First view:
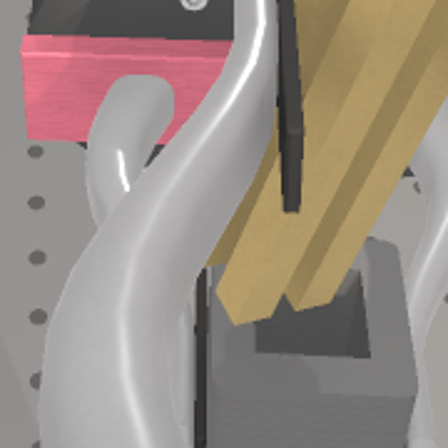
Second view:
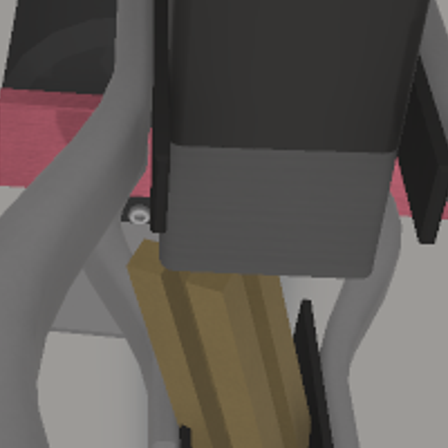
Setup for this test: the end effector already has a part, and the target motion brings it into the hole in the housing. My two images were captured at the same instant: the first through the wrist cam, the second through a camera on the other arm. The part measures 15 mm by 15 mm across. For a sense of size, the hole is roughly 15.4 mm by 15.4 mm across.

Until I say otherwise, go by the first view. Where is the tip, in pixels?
(256, 269)
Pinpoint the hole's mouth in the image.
(309, 310)
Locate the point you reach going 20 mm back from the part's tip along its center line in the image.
(305, 169)
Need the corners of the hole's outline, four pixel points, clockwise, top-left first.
(252, 264), (360, 269), (371, 358), (255, 352)
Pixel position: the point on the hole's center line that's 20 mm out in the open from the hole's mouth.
(324, 210)
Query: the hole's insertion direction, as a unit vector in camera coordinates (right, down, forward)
[0.02, 0.77, 0.63]
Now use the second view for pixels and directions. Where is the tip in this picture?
(196, 240)
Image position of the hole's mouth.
(257, 201)
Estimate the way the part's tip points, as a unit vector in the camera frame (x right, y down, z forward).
[-0.27, -0.79, -0.54]
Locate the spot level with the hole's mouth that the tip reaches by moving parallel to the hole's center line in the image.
(199, 198)
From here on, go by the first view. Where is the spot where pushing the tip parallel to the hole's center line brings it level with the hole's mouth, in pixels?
(252, 308)
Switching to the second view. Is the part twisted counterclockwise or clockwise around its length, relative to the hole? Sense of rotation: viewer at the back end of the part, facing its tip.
Counterclockwise
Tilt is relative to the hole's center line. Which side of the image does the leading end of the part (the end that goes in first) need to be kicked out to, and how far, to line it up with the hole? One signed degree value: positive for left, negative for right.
-14°
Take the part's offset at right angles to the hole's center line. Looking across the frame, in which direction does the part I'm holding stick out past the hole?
To the left.
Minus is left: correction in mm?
7.9 mm
